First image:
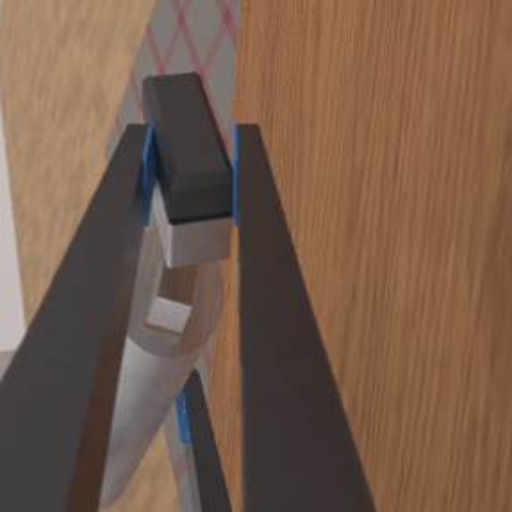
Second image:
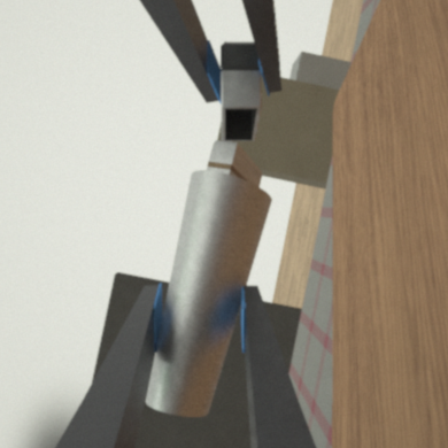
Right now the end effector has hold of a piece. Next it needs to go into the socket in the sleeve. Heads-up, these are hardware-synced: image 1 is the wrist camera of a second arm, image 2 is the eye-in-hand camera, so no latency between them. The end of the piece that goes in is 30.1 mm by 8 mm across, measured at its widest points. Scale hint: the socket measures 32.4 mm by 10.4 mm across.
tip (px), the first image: (183, 252)
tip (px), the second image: (240, 157)
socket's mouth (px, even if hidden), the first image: (182, 202)
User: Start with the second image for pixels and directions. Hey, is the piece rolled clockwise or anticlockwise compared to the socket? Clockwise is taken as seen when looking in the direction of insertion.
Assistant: anticlockwise
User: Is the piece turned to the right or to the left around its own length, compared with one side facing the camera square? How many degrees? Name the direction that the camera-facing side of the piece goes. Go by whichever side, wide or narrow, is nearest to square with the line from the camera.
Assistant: 22.5 deg left
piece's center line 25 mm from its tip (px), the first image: (155, 323)
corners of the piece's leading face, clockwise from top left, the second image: (215, 140), (237, 142), (261, 171), (242, 169)
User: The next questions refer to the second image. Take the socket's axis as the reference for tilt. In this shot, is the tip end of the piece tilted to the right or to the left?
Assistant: It's tilted to the right.
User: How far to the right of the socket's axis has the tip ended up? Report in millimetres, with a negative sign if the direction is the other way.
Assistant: 0
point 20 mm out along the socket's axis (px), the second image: (240, 180)
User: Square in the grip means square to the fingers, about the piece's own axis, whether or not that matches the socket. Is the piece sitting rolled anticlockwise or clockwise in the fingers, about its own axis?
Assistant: anticlockwise
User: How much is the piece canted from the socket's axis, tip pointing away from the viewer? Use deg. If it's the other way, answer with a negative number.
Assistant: -0.1
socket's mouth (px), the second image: (239, 125)
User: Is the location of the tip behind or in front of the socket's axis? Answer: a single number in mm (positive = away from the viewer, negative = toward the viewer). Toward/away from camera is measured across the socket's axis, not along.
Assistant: -3
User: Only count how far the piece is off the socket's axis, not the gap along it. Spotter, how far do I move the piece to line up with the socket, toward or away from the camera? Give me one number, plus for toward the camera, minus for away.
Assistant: -3 mm
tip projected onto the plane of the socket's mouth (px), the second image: (239, 122)
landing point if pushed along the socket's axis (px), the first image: (185, 213)
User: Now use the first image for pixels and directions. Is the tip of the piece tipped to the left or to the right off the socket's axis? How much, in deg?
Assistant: 13.8 deg right
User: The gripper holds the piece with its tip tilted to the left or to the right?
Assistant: The tip is tilted to the right.
